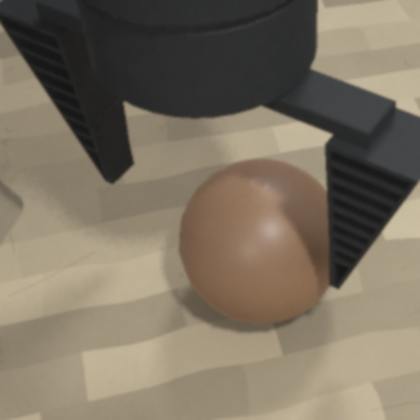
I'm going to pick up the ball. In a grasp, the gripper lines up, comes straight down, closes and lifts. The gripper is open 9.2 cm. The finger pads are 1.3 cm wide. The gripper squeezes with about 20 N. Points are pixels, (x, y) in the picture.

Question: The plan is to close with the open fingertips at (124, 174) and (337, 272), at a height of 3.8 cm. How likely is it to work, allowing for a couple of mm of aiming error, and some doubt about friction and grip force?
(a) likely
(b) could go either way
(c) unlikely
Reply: b
